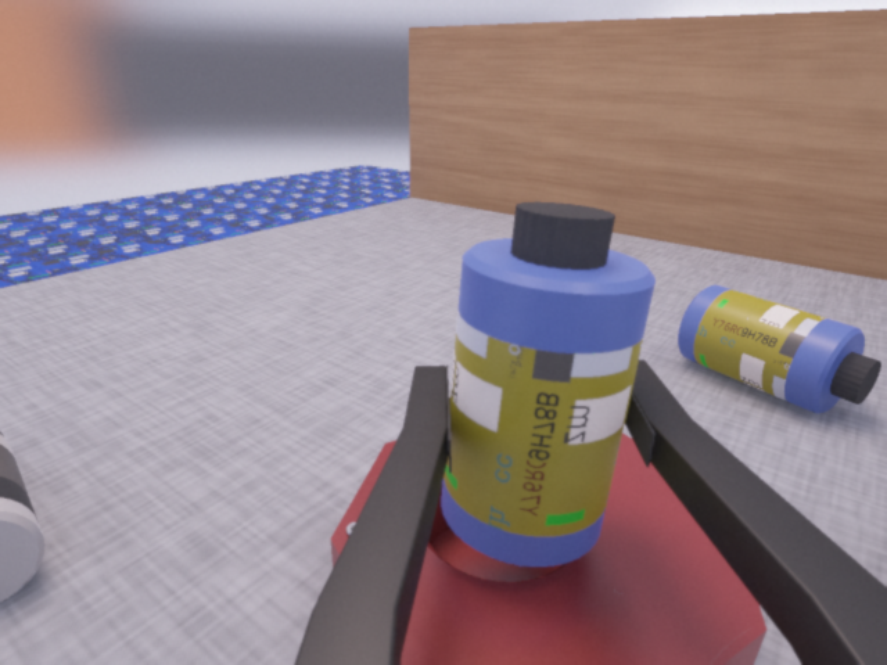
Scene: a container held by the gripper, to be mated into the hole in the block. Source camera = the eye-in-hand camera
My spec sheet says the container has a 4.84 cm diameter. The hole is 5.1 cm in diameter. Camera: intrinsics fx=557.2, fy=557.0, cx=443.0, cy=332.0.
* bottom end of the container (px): [519, 511]
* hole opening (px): [499, 513]
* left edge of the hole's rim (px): [423, 503]
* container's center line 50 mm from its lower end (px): [541, 364]
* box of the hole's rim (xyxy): [422, 464, 578, 576]
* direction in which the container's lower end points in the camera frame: [-0.07, 0.93, 0.37]
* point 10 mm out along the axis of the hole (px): [501, 489]
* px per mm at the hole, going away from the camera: 2.1
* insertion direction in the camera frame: [-0.02, 0.91, 0.41]
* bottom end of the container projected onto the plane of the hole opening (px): [517, 534]
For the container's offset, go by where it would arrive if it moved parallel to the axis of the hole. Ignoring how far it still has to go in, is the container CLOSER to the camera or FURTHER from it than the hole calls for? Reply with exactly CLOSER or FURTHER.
CLOSER
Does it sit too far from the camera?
No.
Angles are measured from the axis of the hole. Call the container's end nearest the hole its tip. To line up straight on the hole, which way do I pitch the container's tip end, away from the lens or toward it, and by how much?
Away from the lens, 3°
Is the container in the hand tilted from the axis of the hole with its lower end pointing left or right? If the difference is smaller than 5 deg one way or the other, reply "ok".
ok
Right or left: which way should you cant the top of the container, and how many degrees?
Left, 2 degrees
